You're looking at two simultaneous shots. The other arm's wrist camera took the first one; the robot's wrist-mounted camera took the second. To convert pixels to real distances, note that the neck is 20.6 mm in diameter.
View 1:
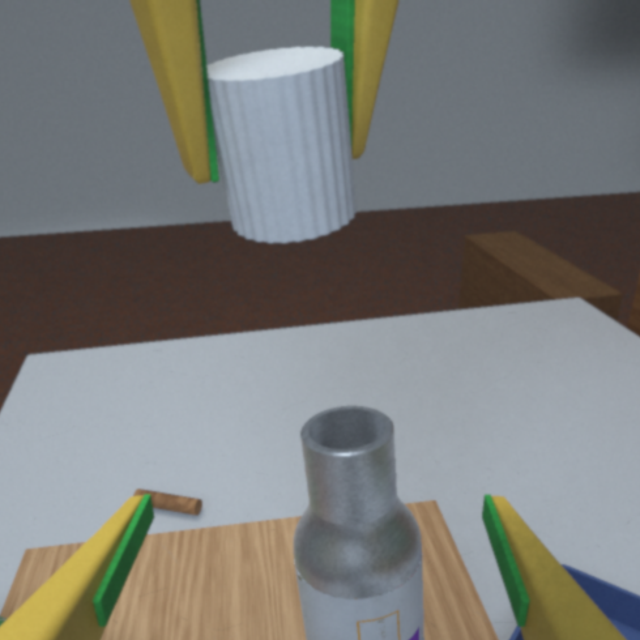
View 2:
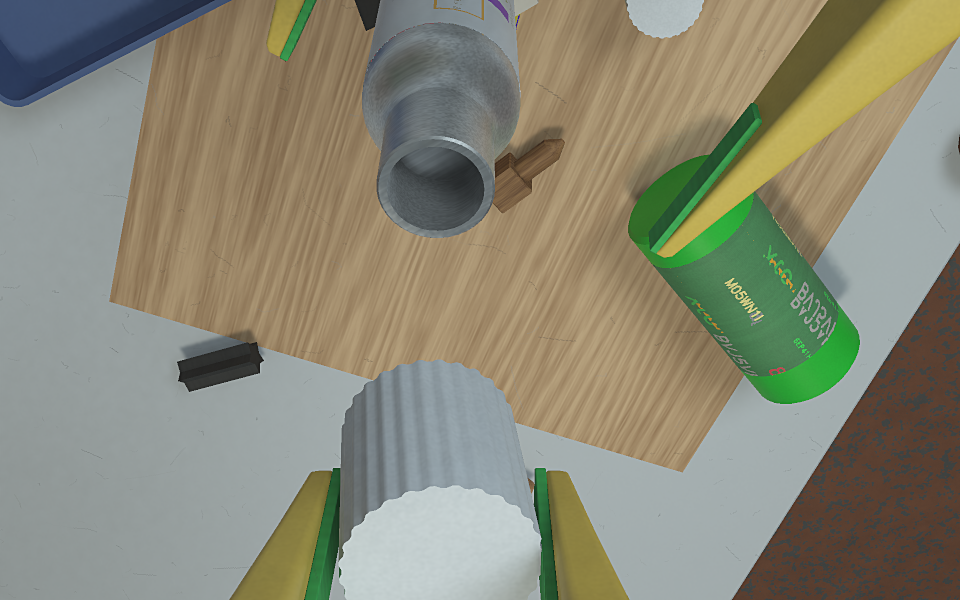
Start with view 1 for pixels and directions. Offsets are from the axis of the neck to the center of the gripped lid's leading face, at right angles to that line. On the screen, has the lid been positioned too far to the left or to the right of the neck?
It has been positioned too far to the left.

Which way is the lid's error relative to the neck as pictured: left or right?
Left

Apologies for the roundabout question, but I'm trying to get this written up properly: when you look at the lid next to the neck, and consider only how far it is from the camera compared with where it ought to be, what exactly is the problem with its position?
It's too far from the camera

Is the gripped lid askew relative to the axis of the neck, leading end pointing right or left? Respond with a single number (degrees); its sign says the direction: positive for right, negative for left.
2

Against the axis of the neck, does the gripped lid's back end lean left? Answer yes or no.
Yes

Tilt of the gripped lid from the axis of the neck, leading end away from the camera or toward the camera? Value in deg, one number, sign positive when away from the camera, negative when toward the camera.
10

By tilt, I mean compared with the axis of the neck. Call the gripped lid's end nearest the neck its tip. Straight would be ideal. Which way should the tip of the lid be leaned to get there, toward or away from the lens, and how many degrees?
Toward the lens, 10°
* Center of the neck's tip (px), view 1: (346,427)
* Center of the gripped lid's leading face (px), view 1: (294,215)
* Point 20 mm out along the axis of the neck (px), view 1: (339,344)
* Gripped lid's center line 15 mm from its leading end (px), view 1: (282,139)
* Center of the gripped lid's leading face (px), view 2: (428,433)
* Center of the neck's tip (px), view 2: (435,189)
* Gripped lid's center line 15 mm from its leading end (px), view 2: (435,498)
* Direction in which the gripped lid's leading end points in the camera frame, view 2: [-0.10, -0.48, 0.87]
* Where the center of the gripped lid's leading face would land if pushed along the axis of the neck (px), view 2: (438,263)
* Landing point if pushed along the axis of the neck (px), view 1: (315,400)

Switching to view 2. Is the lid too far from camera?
Yes

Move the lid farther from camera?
No

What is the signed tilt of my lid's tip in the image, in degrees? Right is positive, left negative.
-5°
